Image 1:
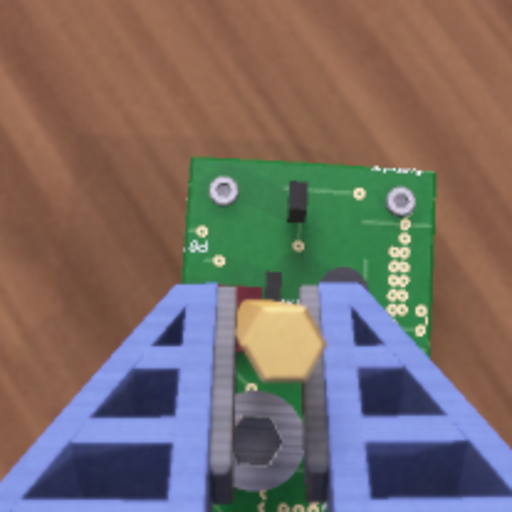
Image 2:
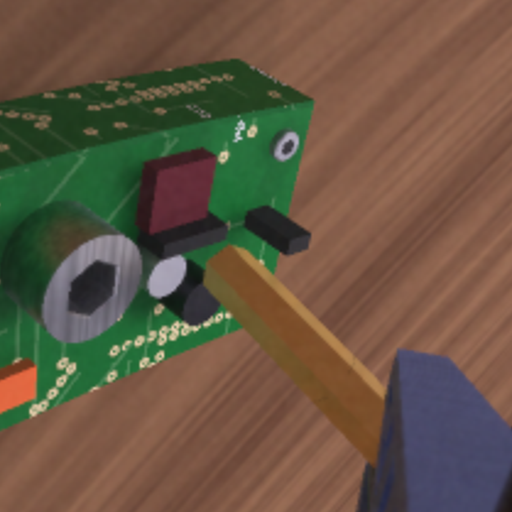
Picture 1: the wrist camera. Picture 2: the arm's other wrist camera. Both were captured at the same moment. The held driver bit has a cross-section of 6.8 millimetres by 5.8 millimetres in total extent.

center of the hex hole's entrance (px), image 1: (255, 441)
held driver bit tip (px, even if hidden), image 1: (256, 322)
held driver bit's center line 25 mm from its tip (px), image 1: (264, 328)
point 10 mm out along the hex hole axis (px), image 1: (254, 440)
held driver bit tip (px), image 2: (223, 265)
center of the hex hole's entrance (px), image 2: (93, 289)
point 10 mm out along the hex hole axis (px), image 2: (147, 334)
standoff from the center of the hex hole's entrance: 4.3 mm
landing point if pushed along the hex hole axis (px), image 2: (200, 248)
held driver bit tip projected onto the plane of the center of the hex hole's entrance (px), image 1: (256, 325)
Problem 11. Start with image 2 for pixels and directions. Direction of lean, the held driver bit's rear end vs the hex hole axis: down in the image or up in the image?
down
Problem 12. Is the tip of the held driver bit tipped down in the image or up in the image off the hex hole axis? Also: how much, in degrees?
7.9° up
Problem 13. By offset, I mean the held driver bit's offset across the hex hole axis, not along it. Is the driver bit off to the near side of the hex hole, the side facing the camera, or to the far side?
far
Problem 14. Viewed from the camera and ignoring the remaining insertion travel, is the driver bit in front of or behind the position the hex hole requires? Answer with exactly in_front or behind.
behind
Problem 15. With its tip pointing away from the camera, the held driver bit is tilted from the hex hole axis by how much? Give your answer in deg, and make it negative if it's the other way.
3.8
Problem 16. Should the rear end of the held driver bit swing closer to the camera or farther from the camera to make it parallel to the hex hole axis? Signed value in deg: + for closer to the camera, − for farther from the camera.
-3.8
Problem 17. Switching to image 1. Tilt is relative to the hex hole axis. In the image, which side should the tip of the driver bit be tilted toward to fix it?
Right
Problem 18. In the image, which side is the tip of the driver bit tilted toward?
Left
